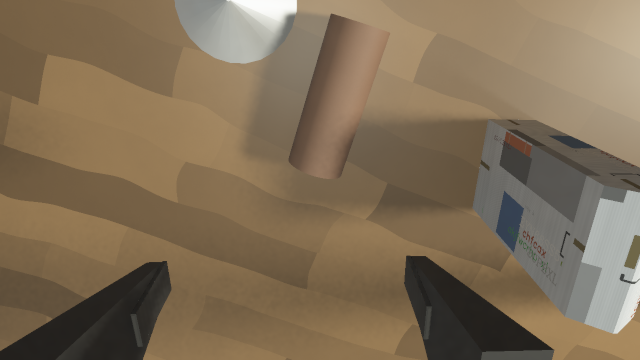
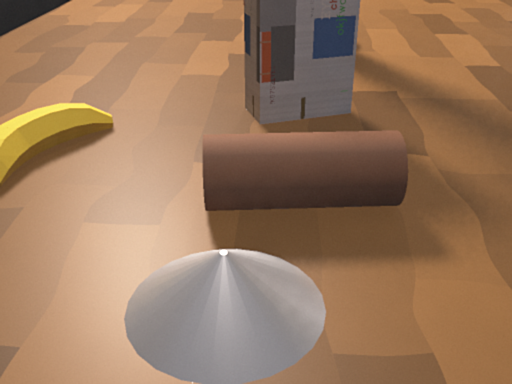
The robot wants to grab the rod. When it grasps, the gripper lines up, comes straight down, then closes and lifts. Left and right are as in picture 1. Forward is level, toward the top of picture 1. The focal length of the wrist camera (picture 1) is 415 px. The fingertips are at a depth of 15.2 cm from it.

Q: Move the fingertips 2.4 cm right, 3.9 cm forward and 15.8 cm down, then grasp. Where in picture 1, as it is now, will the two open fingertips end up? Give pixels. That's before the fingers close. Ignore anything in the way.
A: [269, 92] and [395, 90]

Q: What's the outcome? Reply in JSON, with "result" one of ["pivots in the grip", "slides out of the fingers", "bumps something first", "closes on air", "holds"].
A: {"result": "holds"}

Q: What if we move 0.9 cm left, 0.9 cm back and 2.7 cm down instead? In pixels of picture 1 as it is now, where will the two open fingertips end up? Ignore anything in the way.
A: [169, 256] and [368, 252]

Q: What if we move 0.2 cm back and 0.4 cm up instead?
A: [167, 286] and [408, 280]

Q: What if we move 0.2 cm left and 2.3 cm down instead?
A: [181, 243] and [388, 238]

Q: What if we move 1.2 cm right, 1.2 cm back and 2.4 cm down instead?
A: [218, 266] and [418, 261]
